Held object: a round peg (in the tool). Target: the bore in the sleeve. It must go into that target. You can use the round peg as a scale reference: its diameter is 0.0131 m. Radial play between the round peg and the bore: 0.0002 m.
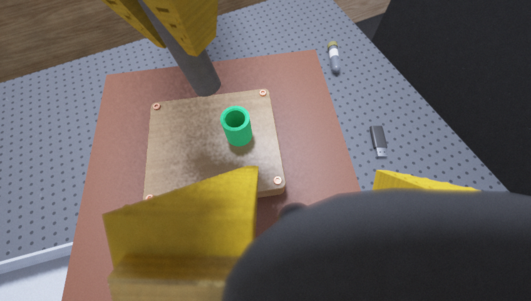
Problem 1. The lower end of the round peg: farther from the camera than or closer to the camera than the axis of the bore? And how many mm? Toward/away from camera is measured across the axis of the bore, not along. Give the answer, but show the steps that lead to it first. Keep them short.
Tip at [208, 87], bore at [234, 118]
Gap along the axis ≈ 41.0 mm
Pushed straight in, it lands at [224, 130]
Its miss has a component of 9.0 px closer to the camera
Scale that way ≈ 1.31 px/mm
Offset = 9.0 / 1.31 = 6.9 mm
Answer: Closer, 6.9 mm
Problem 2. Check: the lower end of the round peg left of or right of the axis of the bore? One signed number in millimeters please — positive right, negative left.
-8.7
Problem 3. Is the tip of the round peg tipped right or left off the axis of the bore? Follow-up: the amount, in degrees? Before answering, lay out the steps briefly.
Tip at [208, 87]
10 mm back along its center line: [199, 71]
If it were straight, that would be at [202, 72]
The difference has a component of 2.8 px left
At about 2.31 px/mm, that's 2.8 / 2.31 = 1.2 mm
Its tail end leans asin(1.2 / 10) = 7° that way, so its tip points right
Answer: Right, 7°
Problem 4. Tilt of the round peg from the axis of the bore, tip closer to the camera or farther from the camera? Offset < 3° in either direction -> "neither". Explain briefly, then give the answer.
Tip at [208, 87]
10 mm back along its center line: [199, 71]
If it were straight, that would be at [202, 72]
The difference has a component of 2.7 px farther from the camera
At about 1.71 px/mm, that's 2.7 / 1.71 = 1.6 mm
Its tail end leans asin(1.6 / 10) = 9° that way, so its tip points closer to the camera
Answer: Closer
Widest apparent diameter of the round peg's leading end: 23 px
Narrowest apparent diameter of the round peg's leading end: 15 px
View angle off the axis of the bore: 34°
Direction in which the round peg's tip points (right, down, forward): [0.19, 0.50, 0.84]
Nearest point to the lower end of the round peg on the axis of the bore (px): [222, 72]
